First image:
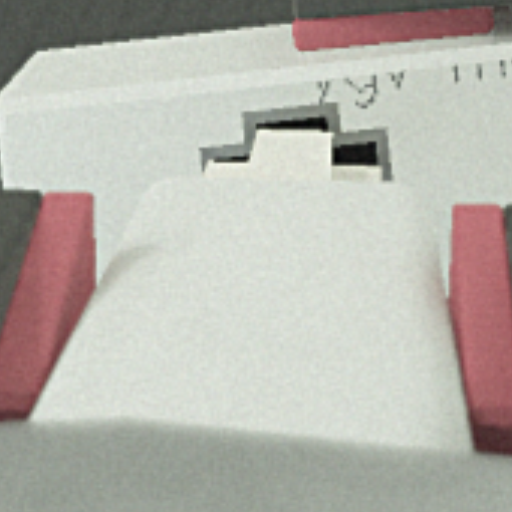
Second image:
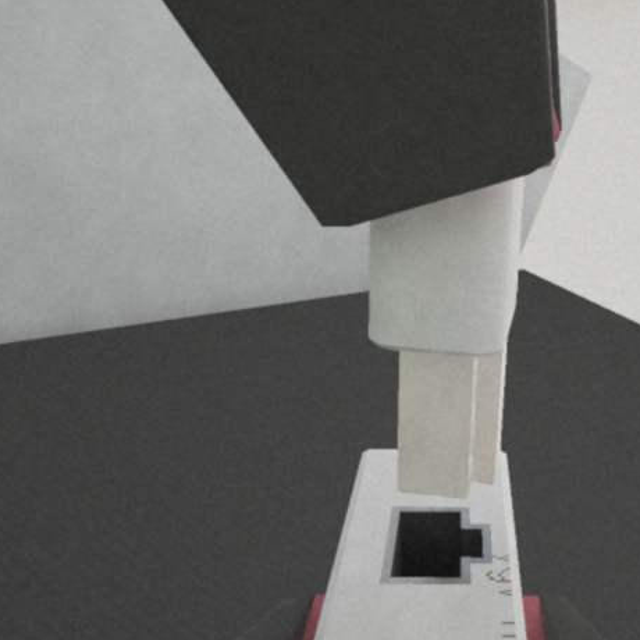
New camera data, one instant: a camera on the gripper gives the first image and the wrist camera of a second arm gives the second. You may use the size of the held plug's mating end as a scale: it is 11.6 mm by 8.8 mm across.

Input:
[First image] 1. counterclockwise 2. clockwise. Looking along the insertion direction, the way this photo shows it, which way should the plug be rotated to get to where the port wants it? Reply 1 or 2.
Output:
1

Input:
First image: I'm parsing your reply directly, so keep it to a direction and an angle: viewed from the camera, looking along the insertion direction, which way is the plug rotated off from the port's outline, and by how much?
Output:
clockwise 8°

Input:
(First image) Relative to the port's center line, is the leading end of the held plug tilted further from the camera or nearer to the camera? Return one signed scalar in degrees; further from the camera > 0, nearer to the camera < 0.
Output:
+2

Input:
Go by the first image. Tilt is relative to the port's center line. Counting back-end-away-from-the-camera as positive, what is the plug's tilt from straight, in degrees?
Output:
-2 degrees

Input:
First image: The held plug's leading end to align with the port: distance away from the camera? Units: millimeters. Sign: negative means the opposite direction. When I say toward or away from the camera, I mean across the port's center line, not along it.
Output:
+1

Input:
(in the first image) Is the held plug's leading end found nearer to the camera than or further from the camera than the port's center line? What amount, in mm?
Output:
1 mm nearer
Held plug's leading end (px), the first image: (293, 213)
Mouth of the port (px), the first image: (299, 197)
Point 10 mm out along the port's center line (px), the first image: (295, 240)
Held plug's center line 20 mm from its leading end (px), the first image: (279, 306)
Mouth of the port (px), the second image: (428, 542)
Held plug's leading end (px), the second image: (441, 467)
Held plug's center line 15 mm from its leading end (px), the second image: (447, 324)
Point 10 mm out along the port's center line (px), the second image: (427, 455)
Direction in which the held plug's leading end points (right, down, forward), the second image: [-0.04, 0.95, 0.31]
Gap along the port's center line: 9 mm
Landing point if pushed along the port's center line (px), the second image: (442, 542)
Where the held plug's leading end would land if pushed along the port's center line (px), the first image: (297, 177)

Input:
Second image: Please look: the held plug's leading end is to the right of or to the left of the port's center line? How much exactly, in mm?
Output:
1 mm right

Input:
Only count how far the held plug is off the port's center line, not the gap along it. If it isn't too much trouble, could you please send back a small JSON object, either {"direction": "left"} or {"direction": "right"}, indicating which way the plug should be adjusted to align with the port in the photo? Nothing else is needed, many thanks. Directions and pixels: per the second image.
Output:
{"direction": "left"}
